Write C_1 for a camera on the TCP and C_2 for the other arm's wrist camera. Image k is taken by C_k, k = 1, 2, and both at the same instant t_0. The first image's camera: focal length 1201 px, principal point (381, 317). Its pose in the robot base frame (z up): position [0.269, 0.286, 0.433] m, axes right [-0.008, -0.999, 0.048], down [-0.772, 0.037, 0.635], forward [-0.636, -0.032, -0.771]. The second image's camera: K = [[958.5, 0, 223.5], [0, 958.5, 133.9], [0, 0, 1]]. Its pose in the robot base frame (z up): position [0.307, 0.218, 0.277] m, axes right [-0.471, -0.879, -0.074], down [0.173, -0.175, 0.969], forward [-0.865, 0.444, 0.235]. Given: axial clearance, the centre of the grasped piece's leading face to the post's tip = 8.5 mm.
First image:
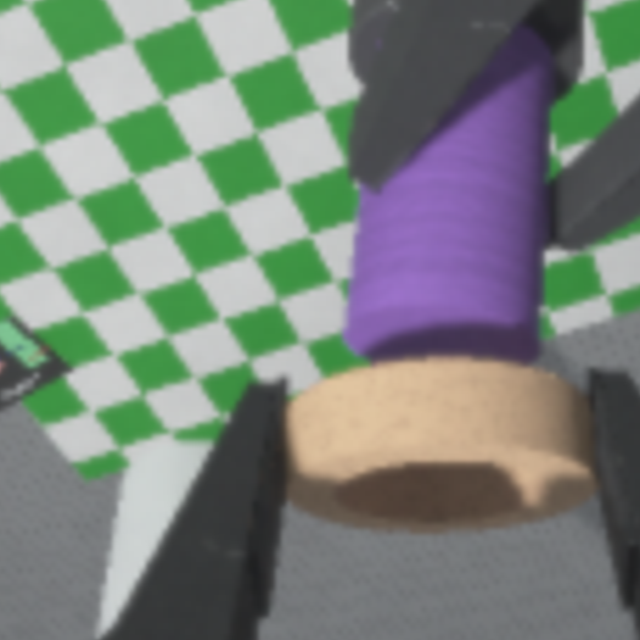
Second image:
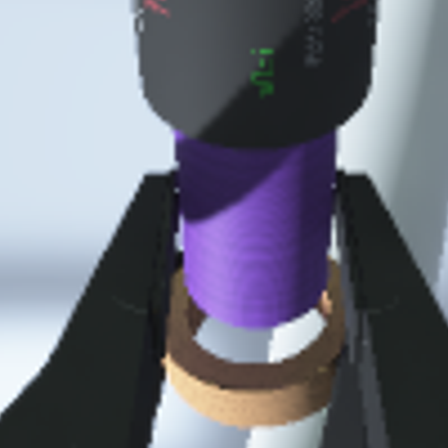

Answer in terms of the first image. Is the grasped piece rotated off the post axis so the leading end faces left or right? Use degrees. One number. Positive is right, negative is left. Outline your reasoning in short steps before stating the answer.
Leading end at (438, 415)
10 mm back along its center line: (440, 503)
If it were straight, that would be at (431, 503)
The difference has a component of 9.8 px right
At about 9.49 px/mm, that's 9.8 / 9.49 = 1.0 mm
Its rear end leans asin(1.0 / 10) = 6° that way, so its leading end points left
So: -6
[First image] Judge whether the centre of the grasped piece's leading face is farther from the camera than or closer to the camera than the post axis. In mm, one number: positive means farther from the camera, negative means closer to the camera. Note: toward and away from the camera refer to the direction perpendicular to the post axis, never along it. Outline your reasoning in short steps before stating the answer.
The first image: leading end at (438, 415), post at (441, 344)
The second image: leading end at (257, 307), post at (256, 270)
Let g be the gap along the axis, d the offset away from the first image's camera, and s the offset to the right in the first image
s ≈ 0.2 mm
In the first image it looks 7.8 mm out along the axis: 0.93 g + 0.38 d = 7.8
In the second image it looks 5.8 mm out along the axis: 0.65 g - 0.67 d + 0.35 s = 5.8
Solving: g = 8.5 mm, d = -0.3 mm
So: -0.3
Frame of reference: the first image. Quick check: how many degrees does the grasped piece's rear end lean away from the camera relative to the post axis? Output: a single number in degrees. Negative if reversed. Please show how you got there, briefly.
If it were straight, the grasped piece would be seen about 71° from end-on
It's seen about 70° from end-on
Its rear end leans 71 - 70 = 1° closer to the camera, so its leading end points farther from the camera
So: -1
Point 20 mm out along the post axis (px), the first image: (427, 517)
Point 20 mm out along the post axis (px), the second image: (256, 348)
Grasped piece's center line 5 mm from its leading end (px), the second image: (259, 328)
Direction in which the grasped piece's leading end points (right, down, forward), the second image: [-0.10, -0.79, -0.60]
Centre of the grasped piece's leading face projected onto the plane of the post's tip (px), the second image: (257, 272)
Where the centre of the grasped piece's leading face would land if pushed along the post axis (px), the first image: (443, 343)
